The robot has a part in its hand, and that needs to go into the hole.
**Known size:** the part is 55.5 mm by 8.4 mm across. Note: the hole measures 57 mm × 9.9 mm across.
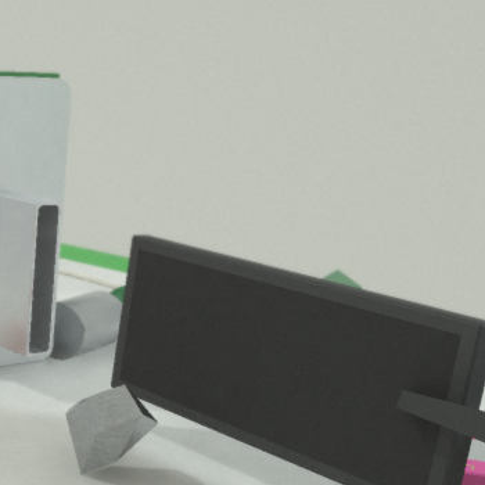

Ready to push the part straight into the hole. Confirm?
Not yet. Roll the part 3.8° counterclockwise, as seen from its rear end. Move the part 0.0018 m up in the image and 0.0080 m closer to the camera. Then slide it straight in.

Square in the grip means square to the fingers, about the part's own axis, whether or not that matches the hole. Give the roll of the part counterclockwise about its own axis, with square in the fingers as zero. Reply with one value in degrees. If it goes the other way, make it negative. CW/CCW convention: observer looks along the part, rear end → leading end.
+15.4
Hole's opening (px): [43, 280]
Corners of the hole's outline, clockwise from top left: [38, 205], [59, 204], [48, 351], [28, 354]
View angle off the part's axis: 42.8°
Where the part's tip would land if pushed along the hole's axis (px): [57, 289]
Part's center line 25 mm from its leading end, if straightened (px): [177, 327]
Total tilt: 1.7°
